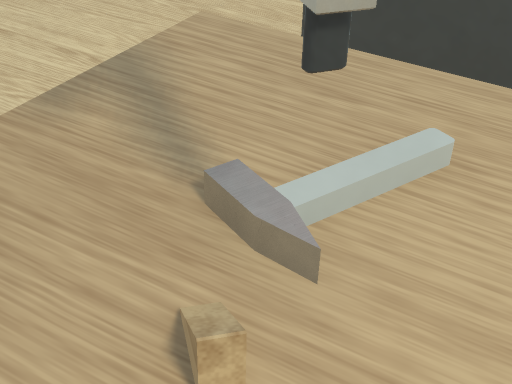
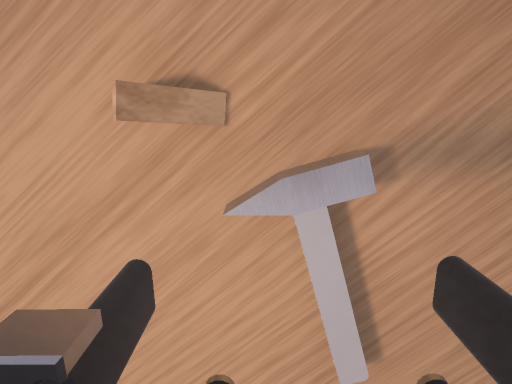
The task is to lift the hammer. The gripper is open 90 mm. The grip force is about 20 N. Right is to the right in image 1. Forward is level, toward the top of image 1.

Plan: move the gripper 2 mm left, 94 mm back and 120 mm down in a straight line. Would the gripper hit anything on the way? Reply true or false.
false
